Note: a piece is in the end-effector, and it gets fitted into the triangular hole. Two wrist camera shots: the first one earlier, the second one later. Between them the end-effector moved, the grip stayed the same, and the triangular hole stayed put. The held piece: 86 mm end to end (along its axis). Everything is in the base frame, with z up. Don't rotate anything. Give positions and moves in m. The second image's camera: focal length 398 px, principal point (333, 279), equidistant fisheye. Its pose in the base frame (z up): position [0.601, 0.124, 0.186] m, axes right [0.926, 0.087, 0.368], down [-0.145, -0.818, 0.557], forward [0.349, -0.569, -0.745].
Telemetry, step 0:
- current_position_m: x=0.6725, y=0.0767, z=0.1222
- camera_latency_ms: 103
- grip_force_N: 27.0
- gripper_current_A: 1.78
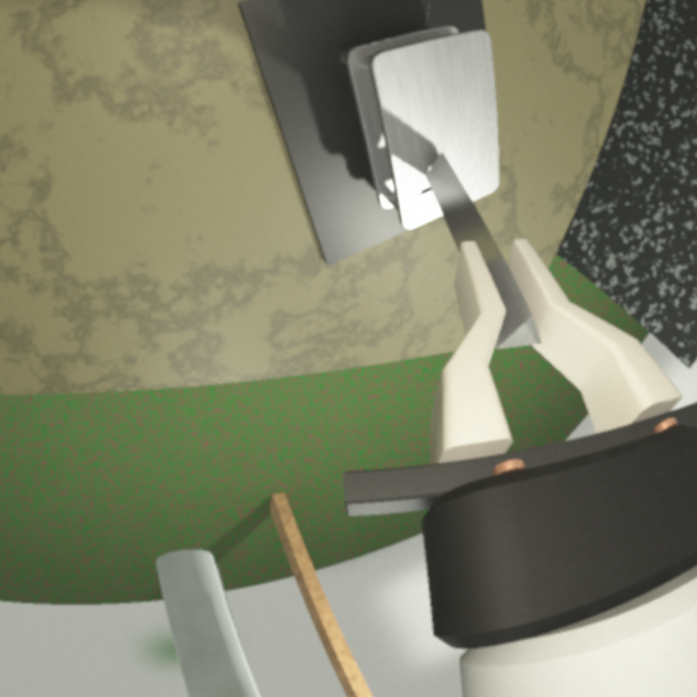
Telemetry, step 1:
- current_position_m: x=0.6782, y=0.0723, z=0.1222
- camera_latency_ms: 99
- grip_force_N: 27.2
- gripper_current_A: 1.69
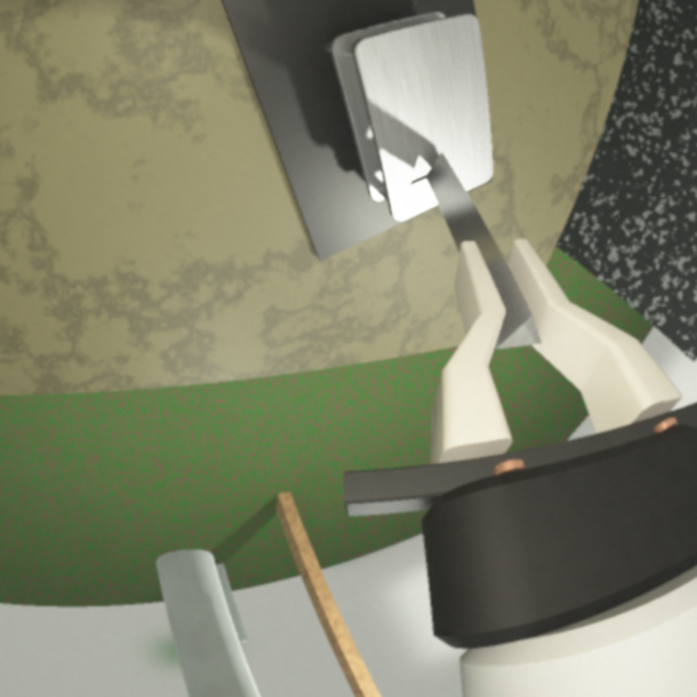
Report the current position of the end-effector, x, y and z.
x=0.6782, y=0.0723, z=0.1222

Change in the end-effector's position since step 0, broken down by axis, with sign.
x=0.0057, y=-0.0044, z=0.0000

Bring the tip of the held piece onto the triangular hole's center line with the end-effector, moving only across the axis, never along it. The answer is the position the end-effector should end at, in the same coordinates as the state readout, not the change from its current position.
x=0.6716, y=0.0699, z=0.1222

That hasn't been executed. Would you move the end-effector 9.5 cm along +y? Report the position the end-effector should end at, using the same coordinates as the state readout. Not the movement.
x=0.6782, y=0.1673, z=0.1222

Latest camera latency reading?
99 ms
